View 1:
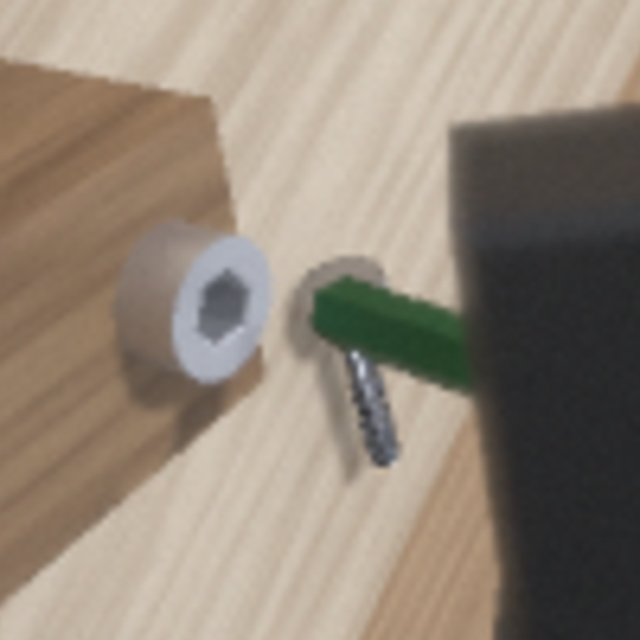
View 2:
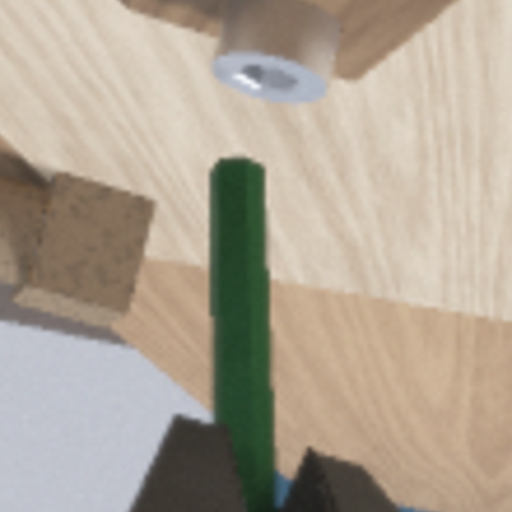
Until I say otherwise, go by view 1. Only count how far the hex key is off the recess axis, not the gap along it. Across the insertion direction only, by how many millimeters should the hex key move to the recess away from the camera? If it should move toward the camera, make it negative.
-3.3 mm
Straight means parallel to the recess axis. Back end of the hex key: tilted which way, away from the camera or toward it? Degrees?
Toward the camera, 18.7°
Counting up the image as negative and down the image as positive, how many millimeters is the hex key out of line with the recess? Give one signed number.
-2.4 mm
